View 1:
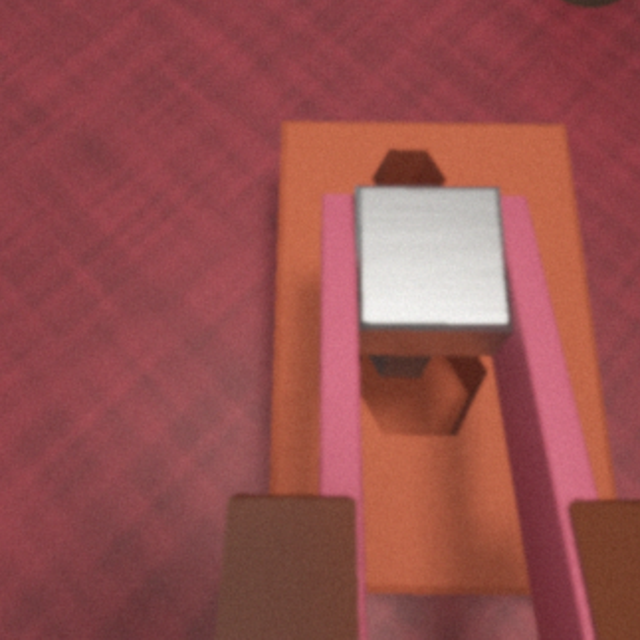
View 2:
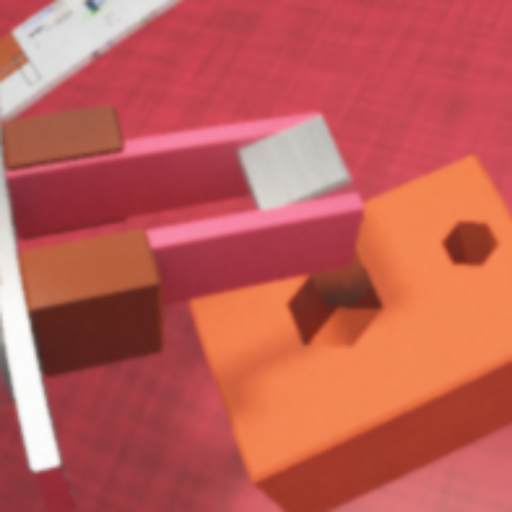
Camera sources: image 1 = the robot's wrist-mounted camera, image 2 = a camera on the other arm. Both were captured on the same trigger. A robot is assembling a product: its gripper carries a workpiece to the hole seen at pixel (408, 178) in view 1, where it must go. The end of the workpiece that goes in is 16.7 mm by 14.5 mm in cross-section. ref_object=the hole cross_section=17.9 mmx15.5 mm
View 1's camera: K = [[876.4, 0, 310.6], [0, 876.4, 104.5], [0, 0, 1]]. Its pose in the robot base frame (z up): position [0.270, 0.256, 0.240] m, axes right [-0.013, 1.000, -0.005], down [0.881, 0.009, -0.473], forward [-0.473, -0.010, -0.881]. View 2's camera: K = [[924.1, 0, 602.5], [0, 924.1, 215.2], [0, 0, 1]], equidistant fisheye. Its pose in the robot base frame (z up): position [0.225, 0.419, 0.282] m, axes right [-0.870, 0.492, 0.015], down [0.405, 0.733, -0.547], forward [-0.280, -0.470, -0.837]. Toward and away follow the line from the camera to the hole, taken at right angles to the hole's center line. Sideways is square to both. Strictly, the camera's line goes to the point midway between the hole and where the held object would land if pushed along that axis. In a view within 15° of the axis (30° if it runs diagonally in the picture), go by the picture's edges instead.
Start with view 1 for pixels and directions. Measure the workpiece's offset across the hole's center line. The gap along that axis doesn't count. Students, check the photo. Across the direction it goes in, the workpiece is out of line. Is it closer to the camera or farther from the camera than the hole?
Closer
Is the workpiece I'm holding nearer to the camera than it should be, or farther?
It's nearer than it should be.
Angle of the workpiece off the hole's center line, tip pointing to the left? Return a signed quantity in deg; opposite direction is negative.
0.0
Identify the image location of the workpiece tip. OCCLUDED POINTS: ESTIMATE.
(399, 343)
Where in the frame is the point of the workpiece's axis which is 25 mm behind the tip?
(410, 313)
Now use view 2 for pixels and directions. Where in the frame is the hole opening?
(470, 243)
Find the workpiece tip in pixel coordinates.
(344, 285)
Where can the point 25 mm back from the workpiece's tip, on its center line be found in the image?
(324, 240)
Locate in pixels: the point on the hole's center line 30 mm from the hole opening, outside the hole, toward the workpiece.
(458, 185)
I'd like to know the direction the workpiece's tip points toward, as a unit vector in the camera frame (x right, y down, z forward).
[-0.02, 0.55, 0.84]
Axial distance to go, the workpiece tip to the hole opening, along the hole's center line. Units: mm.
2 mm
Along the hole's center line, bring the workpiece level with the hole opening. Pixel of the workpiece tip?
(345, 288)
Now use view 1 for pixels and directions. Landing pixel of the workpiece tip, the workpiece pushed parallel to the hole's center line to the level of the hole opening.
(398, 345)
